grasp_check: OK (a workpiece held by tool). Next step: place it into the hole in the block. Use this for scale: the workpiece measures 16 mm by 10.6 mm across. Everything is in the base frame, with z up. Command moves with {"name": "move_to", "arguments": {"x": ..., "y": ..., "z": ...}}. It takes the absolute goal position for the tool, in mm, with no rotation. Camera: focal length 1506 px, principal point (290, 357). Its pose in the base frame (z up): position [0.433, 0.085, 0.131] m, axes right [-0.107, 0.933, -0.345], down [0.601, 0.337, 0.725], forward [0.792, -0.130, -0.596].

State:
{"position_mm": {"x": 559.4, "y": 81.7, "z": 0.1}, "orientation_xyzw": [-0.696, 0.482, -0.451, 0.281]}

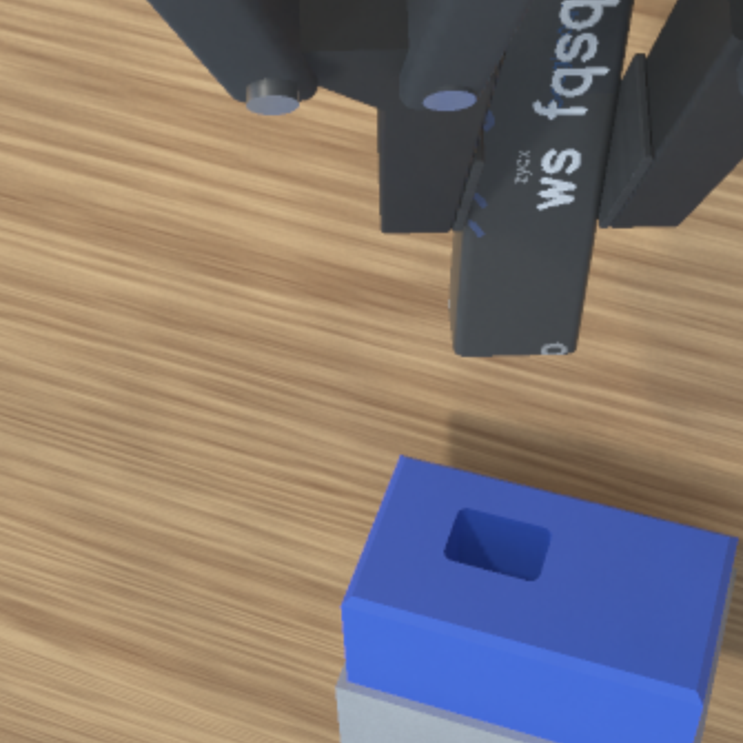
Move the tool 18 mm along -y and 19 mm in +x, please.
{"name": "move_to", "arguments": {"x": 578.4, "y": 63.7, "z": 0.1}}
